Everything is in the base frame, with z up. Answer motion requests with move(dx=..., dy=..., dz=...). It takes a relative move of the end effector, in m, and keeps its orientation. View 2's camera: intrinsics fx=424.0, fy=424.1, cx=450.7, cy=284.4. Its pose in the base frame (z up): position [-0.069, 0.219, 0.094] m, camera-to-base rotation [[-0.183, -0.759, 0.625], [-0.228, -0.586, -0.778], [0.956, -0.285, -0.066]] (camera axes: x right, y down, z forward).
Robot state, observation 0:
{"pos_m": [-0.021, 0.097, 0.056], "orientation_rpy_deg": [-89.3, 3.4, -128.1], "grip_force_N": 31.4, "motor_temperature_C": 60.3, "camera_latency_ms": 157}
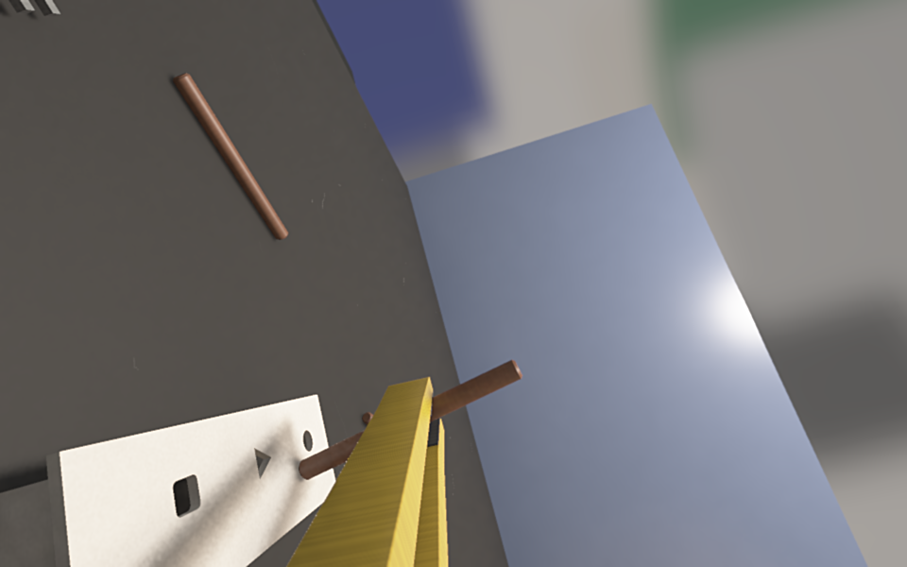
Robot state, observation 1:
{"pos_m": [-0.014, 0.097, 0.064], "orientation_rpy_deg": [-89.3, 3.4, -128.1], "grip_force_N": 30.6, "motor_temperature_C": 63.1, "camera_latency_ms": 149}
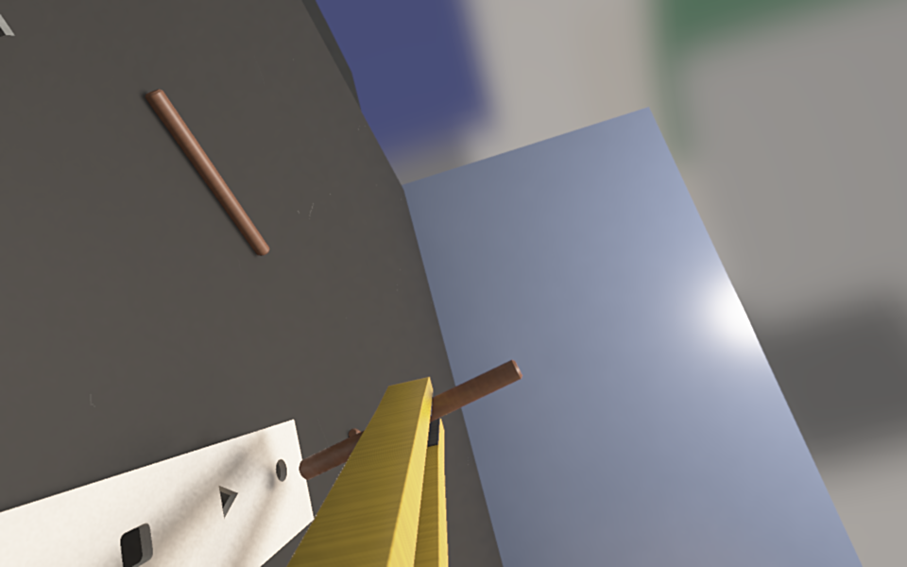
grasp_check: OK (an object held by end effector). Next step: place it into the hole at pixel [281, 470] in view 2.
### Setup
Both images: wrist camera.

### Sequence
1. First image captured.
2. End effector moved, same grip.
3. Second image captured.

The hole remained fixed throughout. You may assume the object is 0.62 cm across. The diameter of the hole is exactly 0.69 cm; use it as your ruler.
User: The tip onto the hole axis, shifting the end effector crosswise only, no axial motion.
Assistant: move(dx=0.003, dy=-0.003, dz=0.000)
